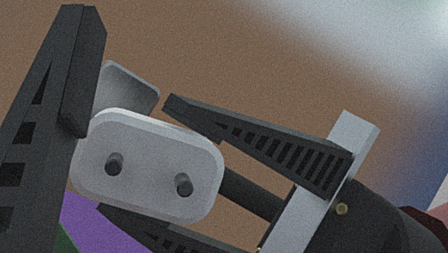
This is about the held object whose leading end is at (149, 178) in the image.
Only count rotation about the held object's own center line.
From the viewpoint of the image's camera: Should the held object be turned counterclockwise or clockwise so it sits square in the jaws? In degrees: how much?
clockwise, 13.5°
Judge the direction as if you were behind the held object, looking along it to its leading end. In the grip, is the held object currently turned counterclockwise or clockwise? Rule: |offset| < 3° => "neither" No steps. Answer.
clockwise
